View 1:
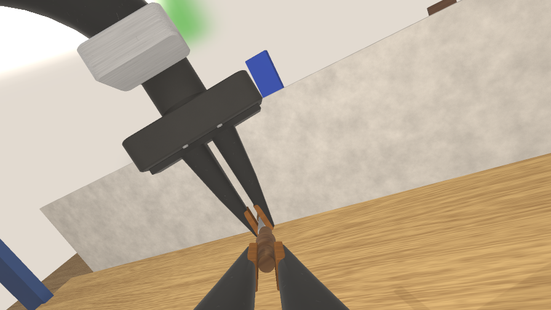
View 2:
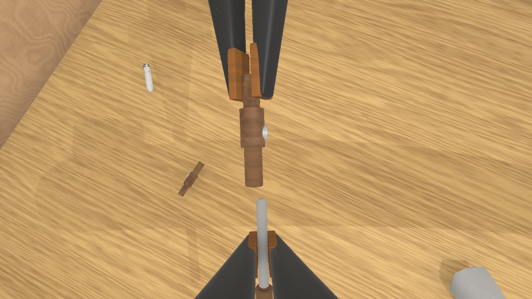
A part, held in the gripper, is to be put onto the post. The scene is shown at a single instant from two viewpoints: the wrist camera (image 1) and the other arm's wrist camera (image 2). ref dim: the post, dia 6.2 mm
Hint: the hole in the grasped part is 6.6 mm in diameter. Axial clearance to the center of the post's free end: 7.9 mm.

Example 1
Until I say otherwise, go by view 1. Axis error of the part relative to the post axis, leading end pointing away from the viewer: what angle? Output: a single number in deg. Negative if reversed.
0
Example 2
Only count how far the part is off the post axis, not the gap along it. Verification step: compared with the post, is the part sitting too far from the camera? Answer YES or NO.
NO
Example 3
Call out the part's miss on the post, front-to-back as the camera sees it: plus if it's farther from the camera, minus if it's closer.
-2 mm
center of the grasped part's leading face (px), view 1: [265, 232]
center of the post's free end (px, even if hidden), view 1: [261, 232]
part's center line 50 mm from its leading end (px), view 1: [266, 255]
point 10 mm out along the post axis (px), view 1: [261, 236]
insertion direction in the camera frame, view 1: [-0.03, 0.02, 1.00]
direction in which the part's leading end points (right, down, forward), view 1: [-0.03, 0.02, 1.00]
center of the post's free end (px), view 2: [261, 198]
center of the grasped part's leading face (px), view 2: [254, 185]
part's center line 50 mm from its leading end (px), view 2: [251, 99]
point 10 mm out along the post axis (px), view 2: [260, 181]
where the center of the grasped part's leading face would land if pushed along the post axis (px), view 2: [254, 198]
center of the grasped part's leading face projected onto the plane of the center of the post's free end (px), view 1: [265, 230]
